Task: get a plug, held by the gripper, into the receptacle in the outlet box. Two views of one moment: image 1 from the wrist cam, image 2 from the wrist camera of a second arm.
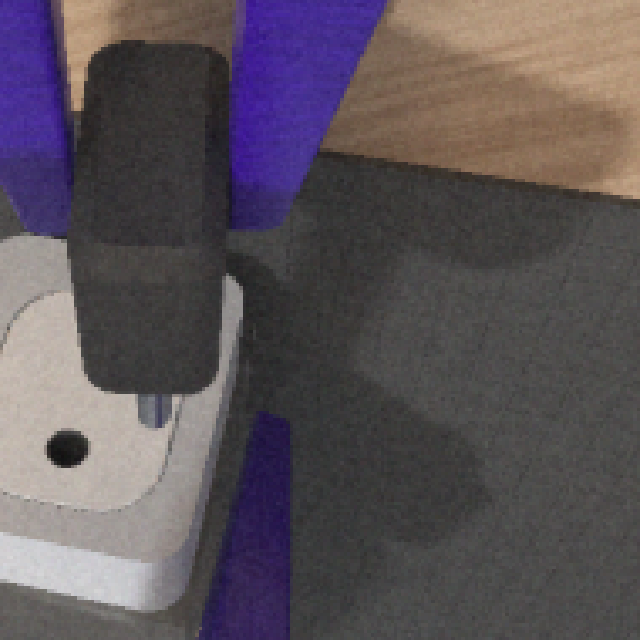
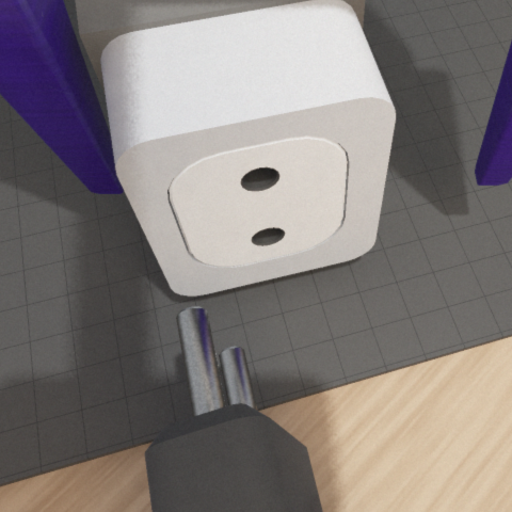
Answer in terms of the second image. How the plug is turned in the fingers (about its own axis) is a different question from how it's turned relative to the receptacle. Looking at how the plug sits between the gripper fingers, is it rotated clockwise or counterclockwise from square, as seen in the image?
Clockwise
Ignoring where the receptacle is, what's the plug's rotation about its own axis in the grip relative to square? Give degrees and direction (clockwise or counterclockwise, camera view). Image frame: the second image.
4° clockwise
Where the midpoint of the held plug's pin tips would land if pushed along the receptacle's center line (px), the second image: (190, 217)
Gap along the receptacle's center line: 21 mm
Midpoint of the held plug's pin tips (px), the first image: (158, 354)
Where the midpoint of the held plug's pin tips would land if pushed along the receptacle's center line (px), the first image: (159, 426)
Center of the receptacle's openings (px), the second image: (264, 210)
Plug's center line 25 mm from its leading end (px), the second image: (246, 500)
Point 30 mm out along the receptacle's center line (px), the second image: (306, 370)
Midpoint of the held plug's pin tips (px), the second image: (212, 332)
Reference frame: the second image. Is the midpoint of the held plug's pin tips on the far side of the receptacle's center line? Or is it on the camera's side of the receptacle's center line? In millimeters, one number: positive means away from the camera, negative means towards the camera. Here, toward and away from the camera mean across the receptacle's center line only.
-3
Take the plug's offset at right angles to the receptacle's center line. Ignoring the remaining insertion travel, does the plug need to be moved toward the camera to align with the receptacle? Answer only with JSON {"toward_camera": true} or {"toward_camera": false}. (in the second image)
{"toward_camera": false}
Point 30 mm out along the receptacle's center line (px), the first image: (69, 284)
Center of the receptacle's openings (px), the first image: (84, 394)
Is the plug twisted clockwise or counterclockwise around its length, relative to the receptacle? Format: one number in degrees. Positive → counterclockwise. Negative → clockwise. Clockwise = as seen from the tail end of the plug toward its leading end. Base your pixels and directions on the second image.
10
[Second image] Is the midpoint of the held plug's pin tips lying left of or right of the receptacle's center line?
Left
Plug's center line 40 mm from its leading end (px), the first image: (153, 162)
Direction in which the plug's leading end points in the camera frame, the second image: [-0.26, -0.85, 0.46]
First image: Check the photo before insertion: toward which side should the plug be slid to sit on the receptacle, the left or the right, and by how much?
The left, 11 mm
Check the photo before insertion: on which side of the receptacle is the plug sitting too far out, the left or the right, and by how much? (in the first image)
The right, 11 mm
